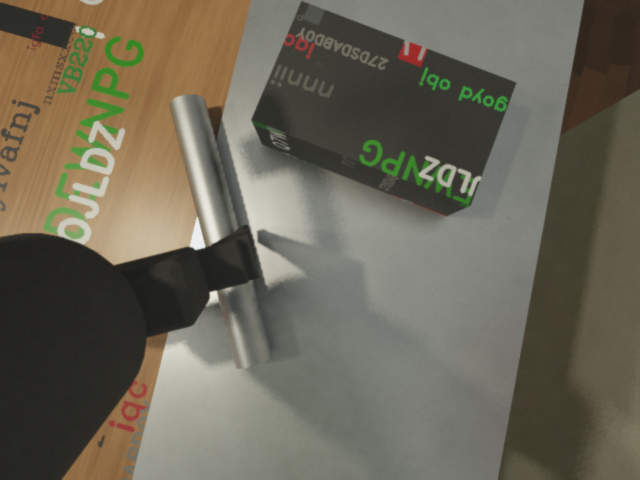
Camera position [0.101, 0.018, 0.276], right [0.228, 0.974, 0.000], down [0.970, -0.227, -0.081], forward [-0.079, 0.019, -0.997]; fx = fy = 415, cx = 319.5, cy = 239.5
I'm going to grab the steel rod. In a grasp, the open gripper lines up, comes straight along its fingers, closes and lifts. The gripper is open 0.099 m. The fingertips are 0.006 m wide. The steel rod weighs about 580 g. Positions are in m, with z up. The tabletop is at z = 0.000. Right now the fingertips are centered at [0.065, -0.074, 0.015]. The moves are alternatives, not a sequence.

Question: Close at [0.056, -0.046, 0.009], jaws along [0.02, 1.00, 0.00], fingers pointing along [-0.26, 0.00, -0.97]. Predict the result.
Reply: It's held firmly, and lifts cleanly.

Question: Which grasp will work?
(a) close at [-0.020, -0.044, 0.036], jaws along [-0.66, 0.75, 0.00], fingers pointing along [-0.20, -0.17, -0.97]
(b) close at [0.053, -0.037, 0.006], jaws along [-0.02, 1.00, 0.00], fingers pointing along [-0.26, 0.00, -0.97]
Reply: (b)

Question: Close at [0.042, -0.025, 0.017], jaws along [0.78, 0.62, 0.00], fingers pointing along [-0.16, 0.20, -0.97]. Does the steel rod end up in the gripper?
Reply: No

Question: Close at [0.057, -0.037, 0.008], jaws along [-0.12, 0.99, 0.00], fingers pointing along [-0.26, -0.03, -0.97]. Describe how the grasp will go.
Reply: It's held firmly, and lifts cleanly.

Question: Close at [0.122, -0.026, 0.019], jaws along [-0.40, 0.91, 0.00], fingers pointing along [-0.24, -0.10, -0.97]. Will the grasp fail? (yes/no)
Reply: yes

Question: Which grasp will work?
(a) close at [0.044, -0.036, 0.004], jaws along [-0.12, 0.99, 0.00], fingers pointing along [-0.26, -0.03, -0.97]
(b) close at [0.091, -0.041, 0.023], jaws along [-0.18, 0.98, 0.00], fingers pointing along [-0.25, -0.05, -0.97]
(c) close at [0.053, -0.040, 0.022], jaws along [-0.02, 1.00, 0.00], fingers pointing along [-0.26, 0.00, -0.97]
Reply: (a)

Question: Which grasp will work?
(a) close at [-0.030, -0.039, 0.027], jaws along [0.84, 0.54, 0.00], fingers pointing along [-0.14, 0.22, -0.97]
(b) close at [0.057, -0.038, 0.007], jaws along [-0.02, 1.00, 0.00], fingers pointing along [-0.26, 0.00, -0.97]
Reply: (b)
